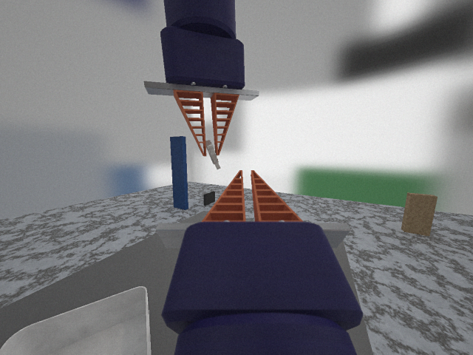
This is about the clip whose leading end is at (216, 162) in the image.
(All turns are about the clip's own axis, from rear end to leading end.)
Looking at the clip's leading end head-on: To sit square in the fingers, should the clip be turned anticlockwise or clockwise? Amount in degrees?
clockwise, 20°
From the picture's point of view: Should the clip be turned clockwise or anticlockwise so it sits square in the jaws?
clockwise
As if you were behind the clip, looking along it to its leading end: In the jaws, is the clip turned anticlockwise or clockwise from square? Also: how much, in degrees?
clockwise, 20°
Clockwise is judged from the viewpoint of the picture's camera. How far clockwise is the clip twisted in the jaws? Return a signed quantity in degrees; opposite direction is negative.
-20
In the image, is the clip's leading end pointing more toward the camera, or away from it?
toward
